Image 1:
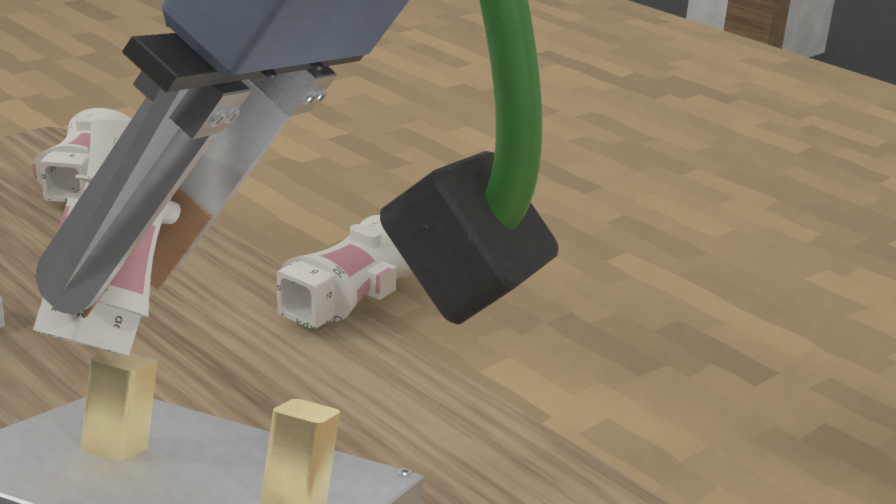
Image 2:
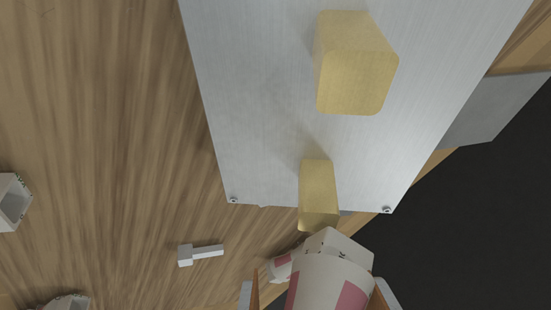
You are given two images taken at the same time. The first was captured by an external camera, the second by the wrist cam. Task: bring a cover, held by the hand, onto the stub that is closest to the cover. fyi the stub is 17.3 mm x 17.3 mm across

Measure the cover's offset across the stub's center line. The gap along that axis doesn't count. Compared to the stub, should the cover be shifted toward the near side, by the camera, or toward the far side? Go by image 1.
Toward the far side, 3 mm.

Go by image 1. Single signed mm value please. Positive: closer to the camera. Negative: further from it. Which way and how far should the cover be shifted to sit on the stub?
-3

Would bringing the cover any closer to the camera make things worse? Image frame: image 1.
Yes

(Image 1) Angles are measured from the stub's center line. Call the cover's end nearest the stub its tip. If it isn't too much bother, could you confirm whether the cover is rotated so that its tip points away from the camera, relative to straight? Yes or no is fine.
No

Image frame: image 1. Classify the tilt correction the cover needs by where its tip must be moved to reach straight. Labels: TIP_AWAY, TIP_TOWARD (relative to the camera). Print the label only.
TIP_AWAY

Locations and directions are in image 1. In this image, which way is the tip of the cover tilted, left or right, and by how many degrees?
Left, 10 degrees

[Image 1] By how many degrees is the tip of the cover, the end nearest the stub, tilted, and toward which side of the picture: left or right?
10° to the left

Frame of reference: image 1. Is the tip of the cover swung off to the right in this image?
No.

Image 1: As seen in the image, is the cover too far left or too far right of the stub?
Too far left

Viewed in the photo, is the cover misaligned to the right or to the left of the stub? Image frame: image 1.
Left

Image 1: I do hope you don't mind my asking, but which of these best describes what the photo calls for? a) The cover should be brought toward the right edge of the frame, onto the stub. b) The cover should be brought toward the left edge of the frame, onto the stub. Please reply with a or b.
a
